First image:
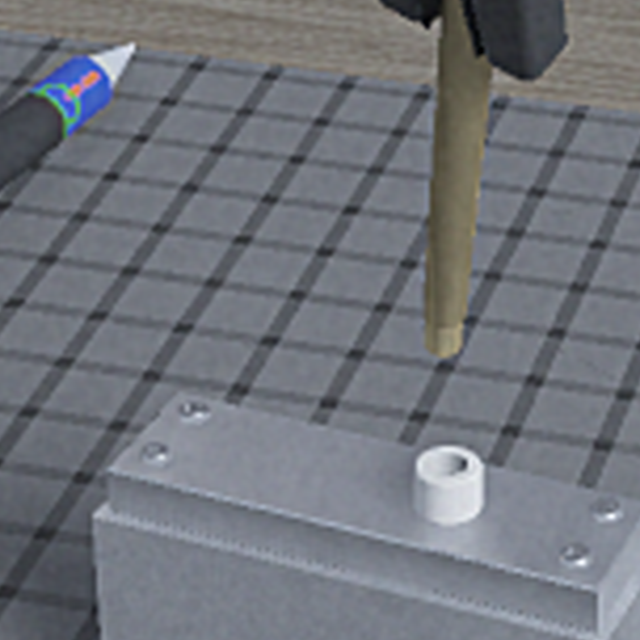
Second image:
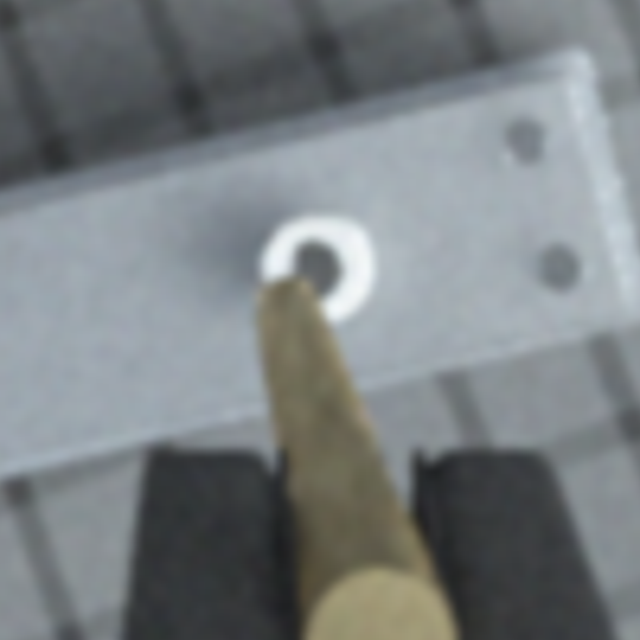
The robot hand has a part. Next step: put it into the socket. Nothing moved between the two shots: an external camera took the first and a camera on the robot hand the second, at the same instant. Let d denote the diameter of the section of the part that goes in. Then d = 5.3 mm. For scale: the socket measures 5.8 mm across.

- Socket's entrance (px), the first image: (448, 464)
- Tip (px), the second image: (286, 305)
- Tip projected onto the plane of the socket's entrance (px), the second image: (312, 284)
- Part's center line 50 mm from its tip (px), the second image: (335, 480)
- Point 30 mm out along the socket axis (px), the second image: (274, 299)
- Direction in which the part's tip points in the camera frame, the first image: [-0.08, 0.74, 0.67]
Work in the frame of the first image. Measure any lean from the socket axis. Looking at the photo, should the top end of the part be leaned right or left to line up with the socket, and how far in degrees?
Left, 3.6°
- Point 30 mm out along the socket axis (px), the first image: (447, 286)
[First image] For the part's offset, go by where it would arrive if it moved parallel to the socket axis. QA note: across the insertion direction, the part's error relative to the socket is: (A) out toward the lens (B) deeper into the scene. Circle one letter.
A
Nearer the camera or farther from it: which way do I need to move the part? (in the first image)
Farther from it.
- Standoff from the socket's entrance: 21 mm
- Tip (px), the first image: (441, 344)
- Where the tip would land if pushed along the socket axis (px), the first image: (442, 468)
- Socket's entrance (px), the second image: (313, 269)
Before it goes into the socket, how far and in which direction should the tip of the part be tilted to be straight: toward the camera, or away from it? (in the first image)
12.4° toward the camera
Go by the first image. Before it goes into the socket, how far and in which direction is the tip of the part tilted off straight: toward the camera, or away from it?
12.4° away from the camera
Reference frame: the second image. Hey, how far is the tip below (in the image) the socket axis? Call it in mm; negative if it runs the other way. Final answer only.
1
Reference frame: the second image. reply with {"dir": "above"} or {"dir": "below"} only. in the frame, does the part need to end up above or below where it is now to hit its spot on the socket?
{"dir": "above"}
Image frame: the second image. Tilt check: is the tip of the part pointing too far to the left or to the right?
left
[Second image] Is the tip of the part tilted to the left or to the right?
The tip is tilted to the left.
